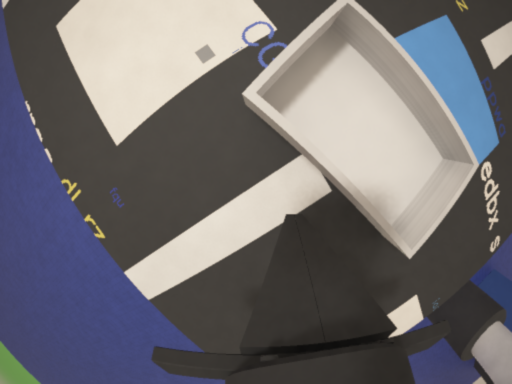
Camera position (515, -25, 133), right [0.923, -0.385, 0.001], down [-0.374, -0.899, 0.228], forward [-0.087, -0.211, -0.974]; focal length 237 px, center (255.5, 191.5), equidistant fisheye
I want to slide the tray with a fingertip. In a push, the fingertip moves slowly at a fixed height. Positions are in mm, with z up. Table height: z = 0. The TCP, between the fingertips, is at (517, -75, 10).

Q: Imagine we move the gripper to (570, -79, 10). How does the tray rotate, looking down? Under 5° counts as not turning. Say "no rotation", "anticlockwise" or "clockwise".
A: anticlockwise

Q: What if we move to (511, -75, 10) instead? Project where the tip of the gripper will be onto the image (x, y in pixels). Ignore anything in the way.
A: (283, 224)

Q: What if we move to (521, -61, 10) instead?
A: (292, 195)
